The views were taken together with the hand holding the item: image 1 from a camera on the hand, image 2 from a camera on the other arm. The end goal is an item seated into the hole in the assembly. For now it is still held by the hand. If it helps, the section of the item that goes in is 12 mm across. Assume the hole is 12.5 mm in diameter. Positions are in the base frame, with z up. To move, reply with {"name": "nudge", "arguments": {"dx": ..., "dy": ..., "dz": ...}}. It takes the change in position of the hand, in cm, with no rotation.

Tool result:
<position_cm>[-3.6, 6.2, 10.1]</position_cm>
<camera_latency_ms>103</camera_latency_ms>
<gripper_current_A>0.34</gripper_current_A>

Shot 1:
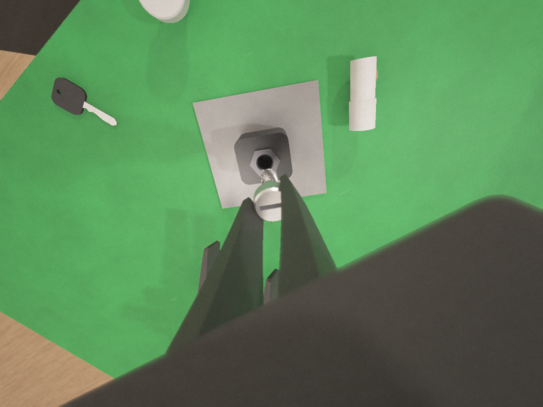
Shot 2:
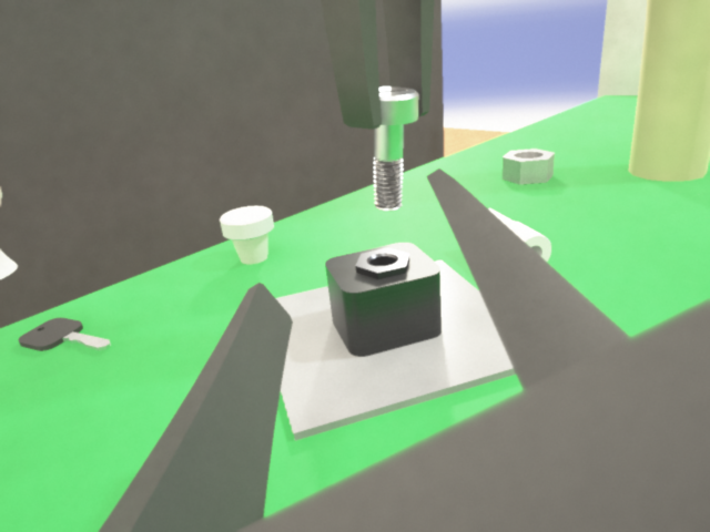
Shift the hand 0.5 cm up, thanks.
{"name": "nudge", "arguments": {"dx": 0.0, "dy": 0.0, "dz": 0.5}}
